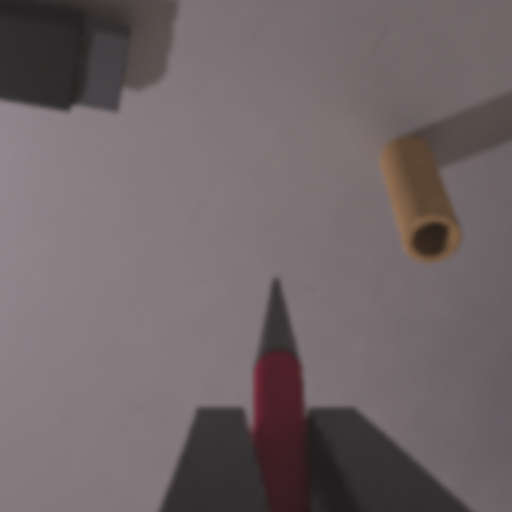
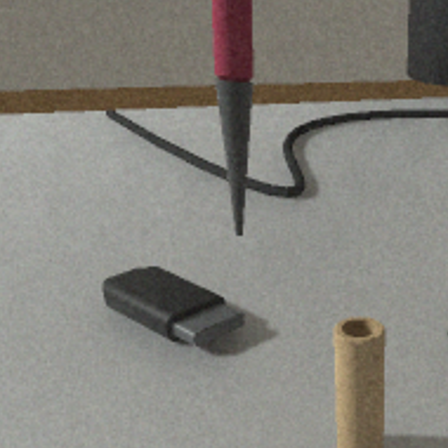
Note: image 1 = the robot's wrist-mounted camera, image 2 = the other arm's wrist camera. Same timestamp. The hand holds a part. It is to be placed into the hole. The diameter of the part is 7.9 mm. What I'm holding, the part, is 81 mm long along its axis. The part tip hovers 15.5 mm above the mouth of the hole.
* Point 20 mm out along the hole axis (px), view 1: (451, 295)
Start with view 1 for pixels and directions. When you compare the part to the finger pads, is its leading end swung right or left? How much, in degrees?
Right, 4°
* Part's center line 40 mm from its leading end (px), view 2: (233, 49)
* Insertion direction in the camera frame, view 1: [0.03, -0.56, 0.83]
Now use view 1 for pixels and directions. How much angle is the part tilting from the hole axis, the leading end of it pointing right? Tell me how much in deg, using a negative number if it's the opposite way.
0
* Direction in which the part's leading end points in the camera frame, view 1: [0.07, -0.42, 0.90]
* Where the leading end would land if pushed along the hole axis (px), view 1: (272, 238)
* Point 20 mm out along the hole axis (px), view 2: (358, 248)
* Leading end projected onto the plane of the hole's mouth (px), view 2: (245, 294)
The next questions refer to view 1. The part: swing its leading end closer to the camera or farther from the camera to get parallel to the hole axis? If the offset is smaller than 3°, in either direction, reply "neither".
Closer
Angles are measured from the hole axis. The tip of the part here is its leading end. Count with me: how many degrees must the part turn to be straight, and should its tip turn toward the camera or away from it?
9 degrees, toward the camera.
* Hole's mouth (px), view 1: (432, 239)
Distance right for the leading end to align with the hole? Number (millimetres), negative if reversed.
31.2
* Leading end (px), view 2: (239, 235)
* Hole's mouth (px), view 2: (359, 328)
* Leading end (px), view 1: (276, 281)
